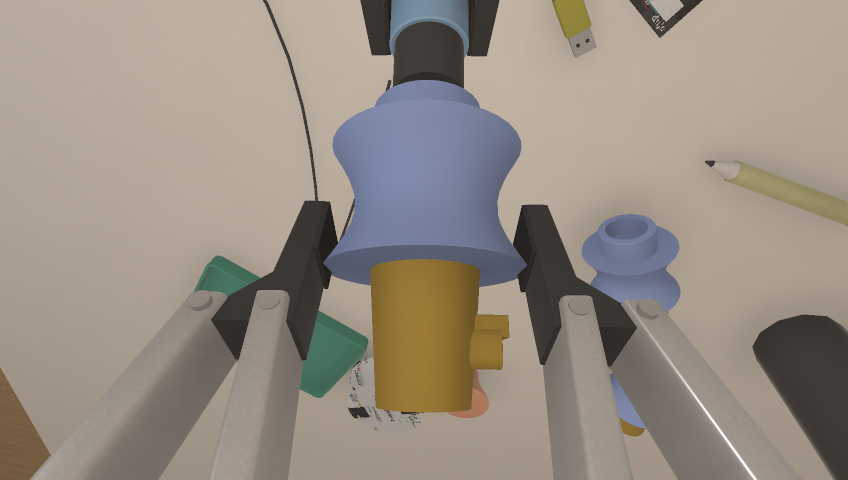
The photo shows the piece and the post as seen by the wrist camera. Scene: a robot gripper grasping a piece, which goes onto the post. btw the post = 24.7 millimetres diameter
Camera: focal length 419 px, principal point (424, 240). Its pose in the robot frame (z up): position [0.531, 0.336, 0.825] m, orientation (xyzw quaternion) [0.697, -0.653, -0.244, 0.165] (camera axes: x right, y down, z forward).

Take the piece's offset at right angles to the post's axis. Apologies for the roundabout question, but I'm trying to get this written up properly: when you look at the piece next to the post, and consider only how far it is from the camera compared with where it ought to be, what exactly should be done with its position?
Move it farther from the camera
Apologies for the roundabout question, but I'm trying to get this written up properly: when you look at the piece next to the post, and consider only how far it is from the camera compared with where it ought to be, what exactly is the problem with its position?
It's too close to the camera
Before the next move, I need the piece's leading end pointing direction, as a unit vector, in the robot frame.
[0.64, 0.10, -0.76]
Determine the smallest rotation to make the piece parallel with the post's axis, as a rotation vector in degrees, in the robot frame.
[0, 0, 0]
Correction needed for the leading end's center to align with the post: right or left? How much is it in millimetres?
0.2 mm right
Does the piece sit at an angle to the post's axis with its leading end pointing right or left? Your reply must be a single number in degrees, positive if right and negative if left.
0
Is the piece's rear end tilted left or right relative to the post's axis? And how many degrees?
0°
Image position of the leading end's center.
(427, 113)
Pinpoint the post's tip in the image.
(428, 95)
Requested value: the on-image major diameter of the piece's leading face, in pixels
106
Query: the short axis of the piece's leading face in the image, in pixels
61
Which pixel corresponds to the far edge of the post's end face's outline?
(427, 116)
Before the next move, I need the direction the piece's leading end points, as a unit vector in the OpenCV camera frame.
[0.01, -0.96, 0.29]
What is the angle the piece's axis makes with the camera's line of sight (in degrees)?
57
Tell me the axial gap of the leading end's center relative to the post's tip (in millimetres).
10.5
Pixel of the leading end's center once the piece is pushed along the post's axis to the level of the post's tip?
(427, 85)
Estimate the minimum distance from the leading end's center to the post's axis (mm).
5.4
